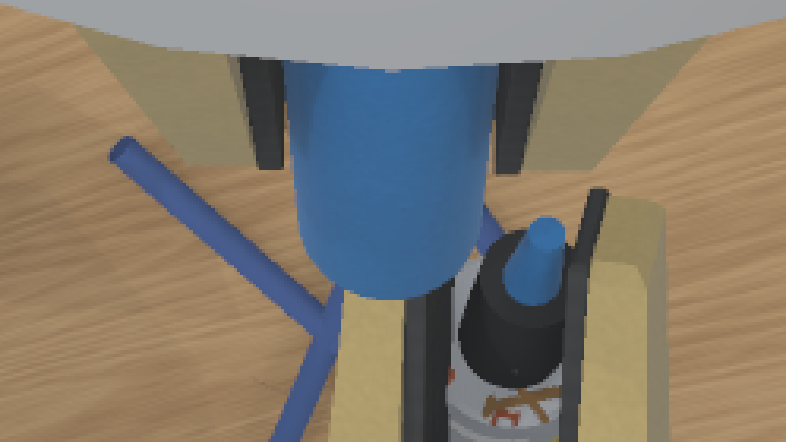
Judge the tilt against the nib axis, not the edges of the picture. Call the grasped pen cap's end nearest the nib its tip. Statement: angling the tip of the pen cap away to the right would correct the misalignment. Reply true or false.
false
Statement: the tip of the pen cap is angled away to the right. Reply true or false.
true
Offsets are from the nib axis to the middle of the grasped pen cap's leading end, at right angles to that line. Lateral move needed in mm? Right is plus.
12 mm
